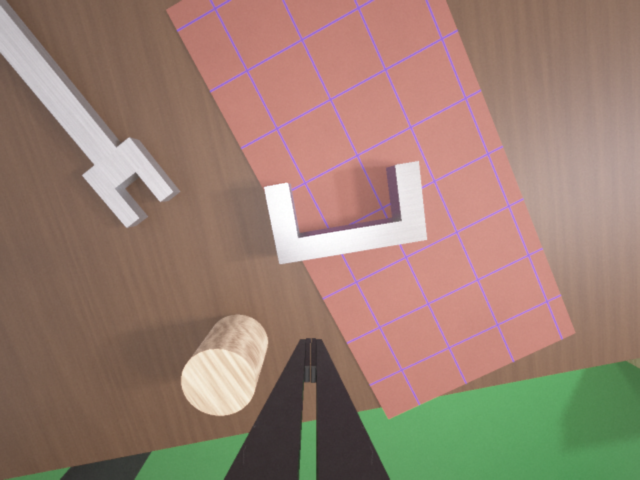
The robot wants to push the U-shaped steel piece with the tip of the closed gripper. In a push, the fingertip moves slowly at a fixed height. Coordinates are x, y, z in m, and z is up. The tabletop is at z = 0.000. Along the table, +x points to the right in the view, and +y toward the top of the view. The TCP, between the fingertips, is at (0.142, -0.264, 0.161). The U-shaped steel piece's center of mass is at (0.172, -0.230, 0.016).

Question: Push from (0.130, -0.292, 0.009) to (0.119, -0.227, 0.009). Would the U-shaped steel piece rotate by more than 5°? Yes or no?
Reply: Yes
